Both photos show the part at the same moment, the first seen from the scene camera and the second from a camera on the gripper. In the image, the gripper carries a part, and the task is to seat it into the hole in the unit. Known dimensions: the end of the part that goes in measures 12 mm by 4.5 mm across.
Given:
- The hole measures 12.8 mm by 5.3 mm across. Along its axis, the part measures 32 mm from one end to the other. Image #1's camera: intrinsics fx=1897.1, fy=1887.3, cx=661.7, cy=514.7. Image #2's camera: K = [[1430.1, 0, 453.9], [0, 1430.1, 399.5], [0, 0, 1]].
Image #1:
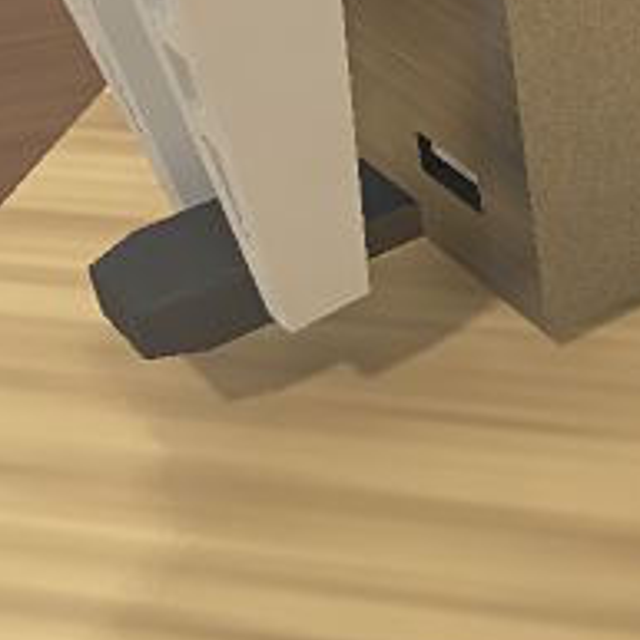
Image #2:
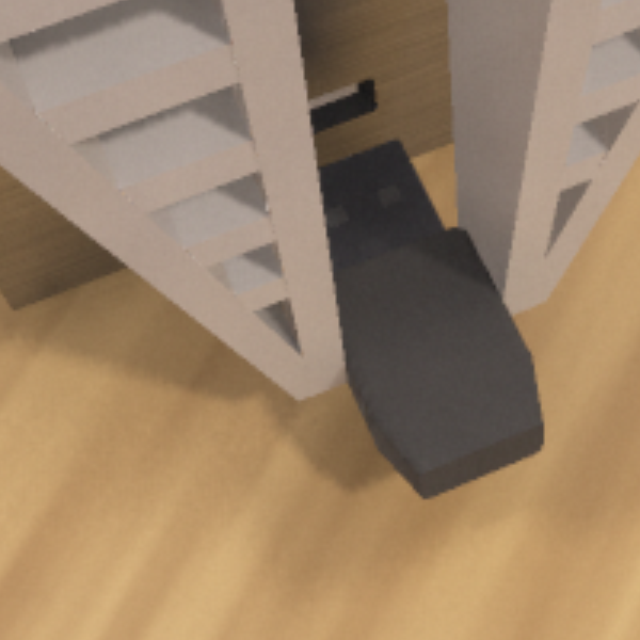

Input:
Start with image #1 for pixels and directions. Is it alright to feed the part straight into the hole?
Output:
Yes. It's lined up and straight, so guide it straight in.
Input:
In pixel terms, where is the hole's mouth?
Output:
(449, 172)
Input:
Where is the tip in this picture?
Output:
(394, 196)
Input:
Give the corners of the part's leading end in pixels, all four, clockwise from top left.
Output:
(362, 156), (419, 200), (425, 236), (369, 191)
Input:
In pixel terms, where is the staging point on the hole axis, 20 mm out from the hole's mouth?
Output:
(286, 241)
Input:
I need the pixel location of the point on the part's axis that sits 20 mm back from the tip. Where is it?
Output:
(227, 266)
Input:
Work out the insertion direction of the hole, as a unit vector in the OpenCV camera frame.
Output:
[0.80, -0.43, 0.41]
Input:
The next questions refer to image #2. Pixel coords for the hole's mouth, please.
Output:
(314, 116)
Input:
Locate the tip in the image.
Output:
(341, 172)
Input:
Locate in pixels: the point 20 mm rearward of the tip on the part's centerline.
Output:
(425, 344)
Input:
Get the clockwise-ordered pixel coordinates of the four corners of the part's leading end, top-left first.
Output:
(278, 181), (399, 135), (402, 163), (285, 207)
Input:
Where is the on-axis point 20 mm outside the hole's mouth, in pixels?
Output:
(394, 282)
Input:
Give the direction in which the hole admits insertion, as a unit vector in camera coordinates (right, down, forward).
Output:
[-0.40, -0.82, 0.40]
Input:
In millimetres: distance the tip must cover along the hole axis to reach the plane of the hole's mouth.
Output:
7.0 mm
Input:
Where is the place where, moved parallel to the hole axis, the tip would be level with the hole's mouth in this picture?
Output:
(314, 116)
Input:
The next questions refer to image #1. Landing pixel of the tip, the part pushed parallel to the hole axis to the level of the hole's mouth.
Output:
(449, 172)
